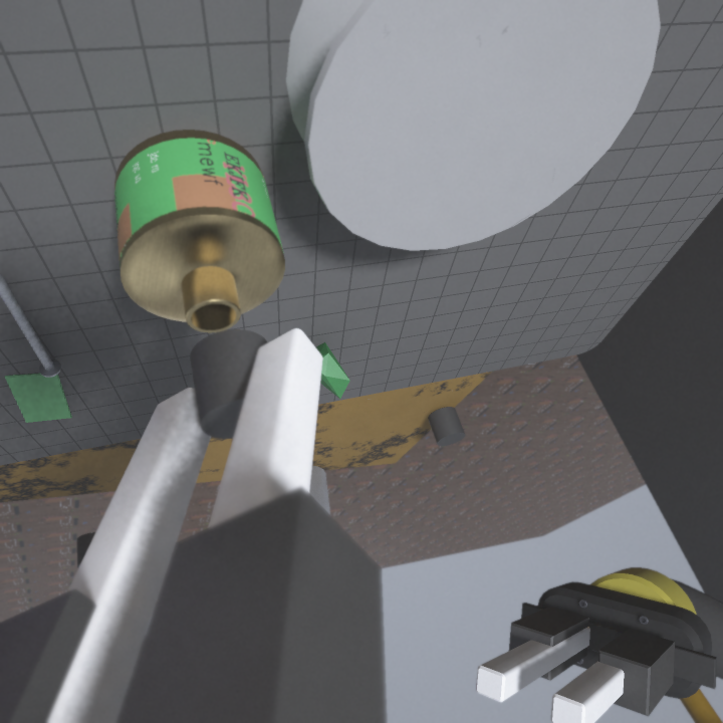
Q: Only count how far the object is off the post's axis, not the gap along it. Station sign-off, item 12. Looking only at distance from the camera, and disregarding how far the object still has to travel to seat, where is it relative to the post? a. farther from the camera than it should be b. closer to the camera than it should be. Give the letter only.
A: b
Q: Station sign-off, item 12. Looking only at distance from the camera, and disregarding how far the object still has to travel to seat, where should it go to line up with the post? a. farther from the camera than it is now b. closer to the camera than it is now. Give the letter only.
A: a
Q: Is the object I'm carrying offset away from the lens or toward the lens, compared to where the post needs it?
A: It's offset toward the lens.
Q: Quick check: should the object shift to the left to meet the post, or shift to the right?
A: It should shift to the left.
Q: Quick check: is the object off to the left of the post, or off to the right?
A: It's off to the right.
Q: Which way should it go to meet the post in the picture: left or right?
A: Left
